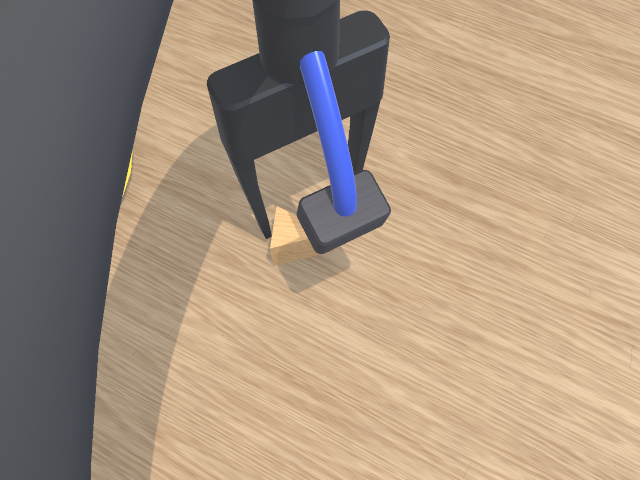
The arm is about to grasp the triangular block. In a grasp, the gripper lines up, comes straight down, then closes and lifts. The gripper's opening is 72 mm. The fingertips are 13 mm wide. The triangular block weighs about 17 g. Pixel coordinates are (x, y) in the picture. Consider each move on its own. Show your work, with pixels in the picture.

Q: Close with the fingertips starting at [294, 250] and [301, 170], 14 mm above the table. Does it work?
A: Way in: a finger hits the triangular block at [284, 239].
Answer: No

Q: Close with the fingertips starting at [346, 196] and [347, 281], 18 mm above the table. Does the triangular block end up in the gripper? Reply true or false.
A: Way in: clear.
Between the pads: nothing. They close 3 mm to the side of it.
Answer: false

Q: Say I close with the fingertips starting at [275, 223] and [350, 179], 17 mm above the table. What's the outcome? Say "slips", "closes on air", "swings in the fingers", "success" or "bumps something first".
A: Way in: a finger hits the triangular block at [277, 219].
Answer: bumps something first
